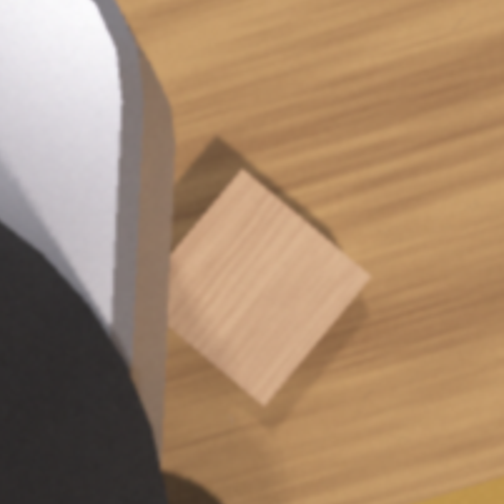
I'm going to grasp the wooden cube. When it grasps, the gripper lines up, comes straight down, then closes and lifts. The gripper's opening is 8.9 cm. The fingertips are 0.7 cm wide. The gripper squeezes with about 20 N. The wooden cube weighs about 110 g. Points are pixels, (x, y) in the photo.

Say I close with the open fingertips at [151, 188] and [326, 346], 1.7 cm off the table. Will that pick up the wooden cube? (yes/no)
yes
